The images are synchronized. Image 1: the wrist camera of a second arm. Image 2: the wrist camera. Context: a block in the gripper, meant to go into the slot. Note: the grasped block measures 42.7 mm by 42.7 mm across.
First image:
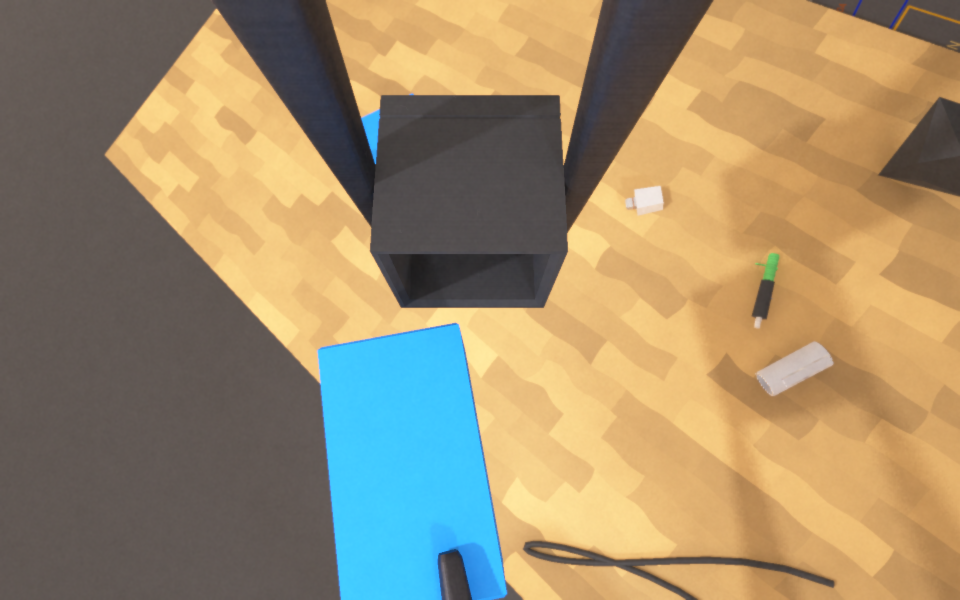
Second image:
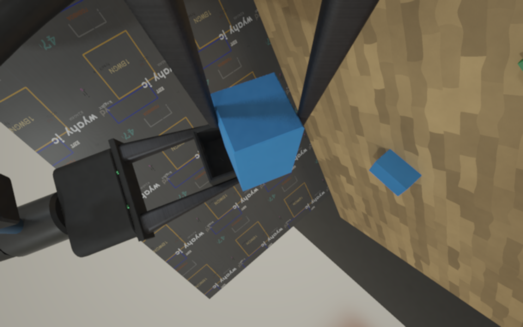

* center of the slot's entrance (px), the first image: (470, 284)
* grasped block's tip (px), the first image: (400, 348)
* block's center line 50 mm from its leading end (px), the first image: (422, 502)
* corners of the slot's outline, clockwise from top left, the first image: (386, 256), (552, 256), (534, 305), (409, 305)
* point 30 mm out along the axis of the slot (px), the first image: (470, 380)
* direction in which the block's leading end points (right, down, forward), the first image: [-0.18, -0.95, 0.27]
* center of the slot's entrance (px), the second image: (227, 146)
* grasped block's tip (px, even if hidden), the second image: (257, 159)
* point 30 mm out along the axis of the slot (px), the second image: (224, 136)
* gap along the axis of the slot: 16.3 mm
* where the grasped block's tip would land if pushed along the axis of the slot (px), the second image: (256, 163)
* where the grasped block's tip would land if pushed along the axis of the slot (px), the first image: (402, 302)

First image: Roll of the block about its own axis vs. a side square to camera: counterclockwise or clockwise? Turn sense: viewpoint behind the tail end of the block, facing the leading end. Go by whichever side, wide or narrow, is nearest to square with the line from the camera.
counterclockwise

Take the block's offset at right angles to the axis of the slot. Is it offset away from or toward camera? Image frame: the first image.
Away

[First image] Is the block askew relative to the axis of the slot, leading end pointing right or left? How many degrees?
left, 10 degrees

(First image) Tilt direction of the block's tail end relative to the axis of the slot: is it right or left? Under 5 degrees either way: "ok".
right

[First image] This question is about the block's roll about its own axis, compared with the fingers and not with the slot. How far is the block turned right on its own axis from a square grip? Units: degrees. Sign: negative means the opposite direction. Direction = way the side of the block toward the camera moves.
-22
